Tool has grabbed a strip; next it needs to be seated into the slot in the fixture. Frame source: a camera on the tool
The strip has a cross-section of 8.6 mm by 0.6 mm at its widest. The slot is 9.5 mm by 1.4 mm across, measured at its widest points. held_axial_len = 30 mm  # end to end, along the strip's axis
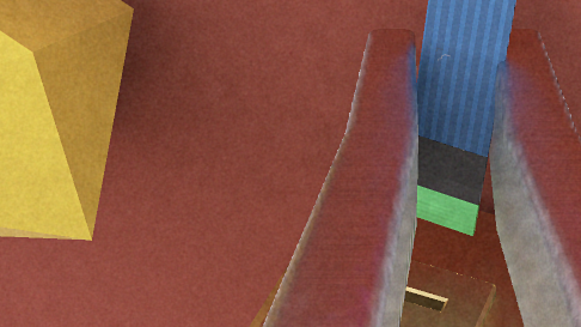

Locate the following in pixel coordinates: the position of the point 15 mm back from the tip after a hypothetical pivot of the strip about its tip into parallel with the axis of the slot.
[440, 114]
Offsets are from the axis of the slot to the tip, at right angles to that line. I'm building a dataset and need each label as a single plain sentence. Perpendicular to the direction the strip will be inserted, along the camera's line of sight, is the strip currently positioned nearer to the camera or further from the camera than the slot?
It is positioned further from the camera.
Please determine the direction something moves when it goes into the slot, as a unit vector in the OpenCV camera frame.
[0.00, 0.76, 0.65]
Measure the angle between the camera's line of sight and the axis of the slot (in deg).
42
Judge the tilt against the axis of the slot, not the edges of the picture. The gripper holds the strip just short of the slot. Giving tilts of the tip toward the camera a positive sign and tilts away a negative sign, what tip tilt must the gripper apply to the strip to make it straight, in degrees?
-9°
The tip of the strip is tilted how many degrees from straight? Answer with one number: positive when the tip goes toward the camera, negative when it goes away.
+9°
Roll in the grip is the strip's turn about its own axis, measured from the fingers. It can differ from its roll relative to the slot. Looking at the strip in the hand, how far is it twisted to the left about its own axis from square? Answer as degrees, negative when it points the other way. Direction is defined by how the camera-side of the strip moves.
24
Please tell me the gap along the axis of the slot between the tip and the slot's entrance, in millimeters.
7.6
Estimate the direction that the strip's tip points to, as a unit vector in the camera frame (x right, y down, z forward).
[-0.11, 0.84, 0.53]
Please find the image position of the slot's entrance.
[402, 292]
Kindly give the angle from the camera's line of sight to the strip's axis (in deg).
55
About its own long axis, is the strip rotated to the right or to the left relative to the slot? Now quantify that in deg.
2° left
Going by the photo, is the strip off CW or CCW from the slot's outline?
It's off 2° CW.
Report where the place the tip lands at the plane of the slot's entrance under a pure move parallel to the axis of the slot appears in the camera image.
[434, 270]
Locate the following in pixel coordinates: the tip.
[436, 221]
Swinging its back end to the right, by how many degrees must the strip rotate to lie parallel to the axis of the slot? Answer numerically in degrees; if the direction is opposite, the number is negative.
-6
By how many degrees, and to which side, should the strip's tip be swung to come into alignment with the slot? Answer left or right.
6 degrees, right
